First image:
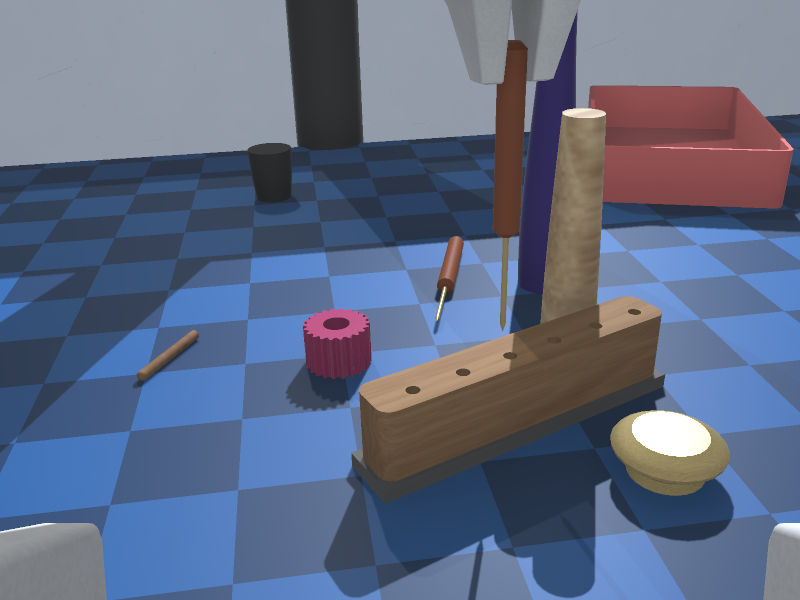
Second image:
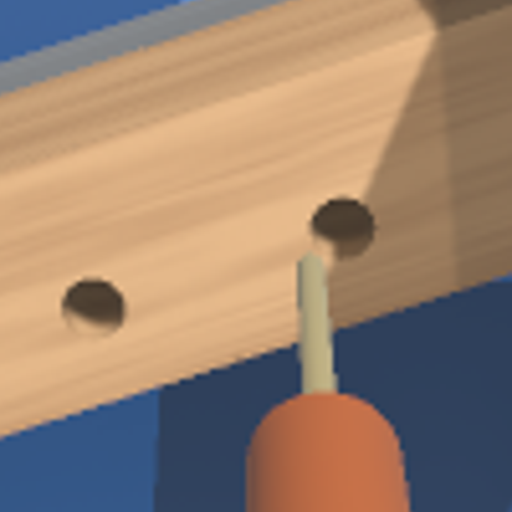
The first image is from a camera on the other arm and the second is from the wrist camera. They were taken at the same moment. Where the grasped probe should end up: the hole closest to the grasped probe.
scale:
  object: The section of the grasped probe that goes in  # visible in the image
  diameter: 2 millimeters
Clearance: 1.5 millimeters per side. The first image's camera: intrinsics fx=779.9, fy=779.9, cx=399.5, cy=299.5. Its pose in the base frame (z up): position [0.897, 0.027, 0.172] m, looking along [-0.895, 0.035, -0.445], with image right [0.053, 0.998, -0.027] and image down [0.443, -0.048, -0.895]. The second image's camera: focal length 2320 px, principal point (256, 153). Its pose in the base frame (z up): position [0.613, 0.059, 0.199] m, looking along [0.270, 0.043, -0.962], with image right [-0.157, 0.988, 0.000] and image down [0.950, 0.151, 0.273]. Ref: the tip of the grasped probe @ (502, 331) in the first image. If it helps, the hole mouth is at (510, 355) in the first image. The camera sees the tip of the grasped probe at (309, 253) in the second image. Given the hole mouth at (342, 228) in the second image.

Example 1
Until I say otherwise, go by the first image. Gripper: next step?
Shift the grasped probe 3 mm to the right. Then push it straight in.
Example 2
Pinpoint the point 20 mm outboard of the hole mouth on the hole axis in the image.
(512, 304)
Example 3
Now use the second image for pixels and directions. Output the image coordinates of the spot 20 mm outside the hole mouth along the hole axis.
(353, 319)
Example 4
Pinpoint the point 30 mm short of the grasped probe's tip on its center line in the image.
(320, 415)
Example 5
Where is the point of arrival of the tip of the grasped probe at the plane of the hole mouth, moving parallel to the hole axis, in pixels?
(306, 213)
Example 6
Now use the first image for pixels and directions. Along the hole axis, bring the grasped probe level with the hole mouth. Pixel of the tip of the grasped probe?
(501, 355)
